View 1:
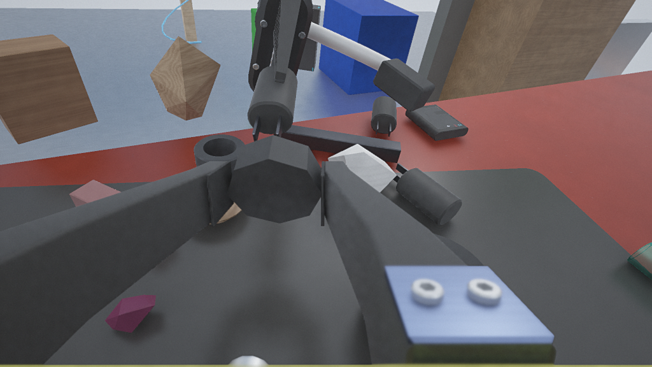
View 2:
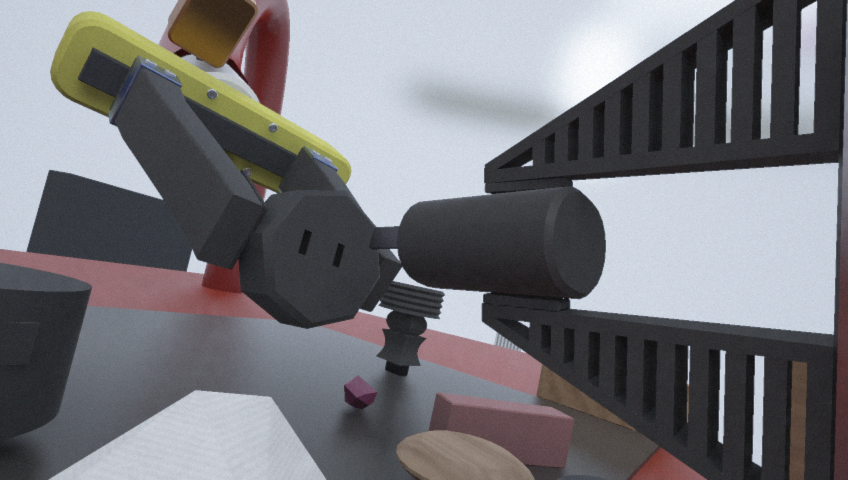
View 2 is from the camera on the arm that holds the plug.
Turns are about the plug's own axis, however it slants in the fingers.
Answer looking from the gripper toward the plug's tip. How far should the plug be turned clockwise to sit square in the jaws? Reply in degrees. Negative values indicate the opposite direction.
-19

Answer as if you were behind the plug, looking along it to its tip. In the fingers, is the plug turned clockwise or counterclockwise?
Clockwise

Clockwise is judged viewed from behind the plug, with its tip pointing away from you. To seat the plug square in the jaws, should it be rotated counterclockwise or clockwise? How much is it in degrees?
Counterclockwise, 19°

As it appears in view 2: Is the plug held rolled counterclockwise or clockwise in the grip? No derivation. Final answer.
Clockwise
